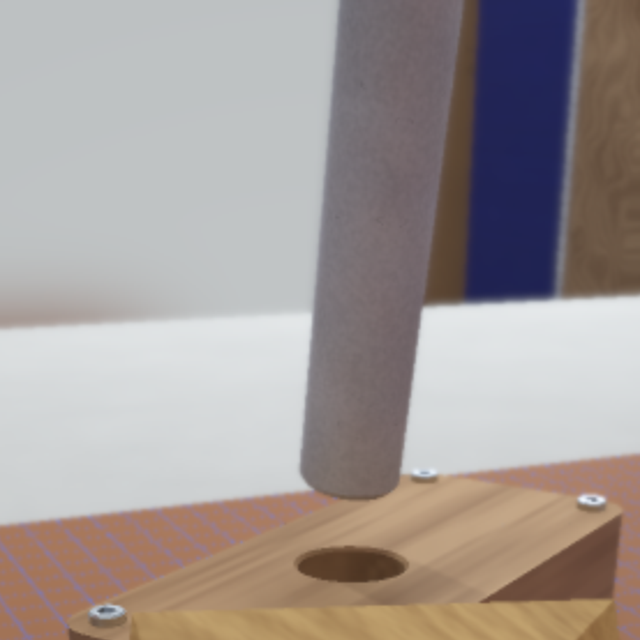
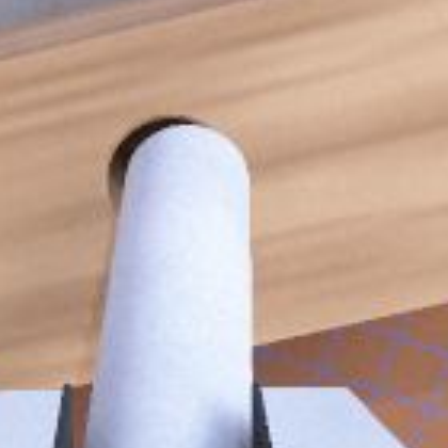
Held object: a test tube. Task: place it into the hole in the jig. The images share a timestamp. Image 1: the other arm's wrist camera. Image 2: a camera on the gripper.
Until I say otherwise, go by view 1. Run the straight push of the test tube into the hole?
Not yet. Tilt the test tube's back end 5 deg to the left and 9 deg away from the viewer, pivoting on its tip. Shift the test tube 0.5 mm to the right and 3.2 mm toward the viewer. Then guide it straight in.
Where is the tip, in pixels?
[348, 481]
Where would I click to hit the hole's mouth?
[351, 563]
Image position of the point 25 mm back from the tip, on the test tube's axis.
[367, 309]
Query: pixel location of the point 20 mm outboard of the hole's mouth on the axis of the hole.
[352, 428]
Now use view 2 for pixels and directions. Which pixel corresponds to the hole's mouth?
[170, 182]
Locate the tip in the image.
[187, 181]
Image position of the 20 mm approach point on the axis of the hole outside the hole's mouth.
[172, 218]
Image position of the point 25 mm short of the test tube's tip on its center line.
[181, 268]
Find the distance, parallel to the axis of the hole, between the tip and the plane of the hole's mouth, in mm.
11.6 mm
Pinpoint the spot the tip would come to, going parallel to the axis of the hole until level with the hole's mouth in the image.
[185, 162]
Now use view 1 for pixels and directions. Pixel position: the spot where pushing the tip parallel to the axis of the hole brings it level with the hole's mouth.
[348, 556]
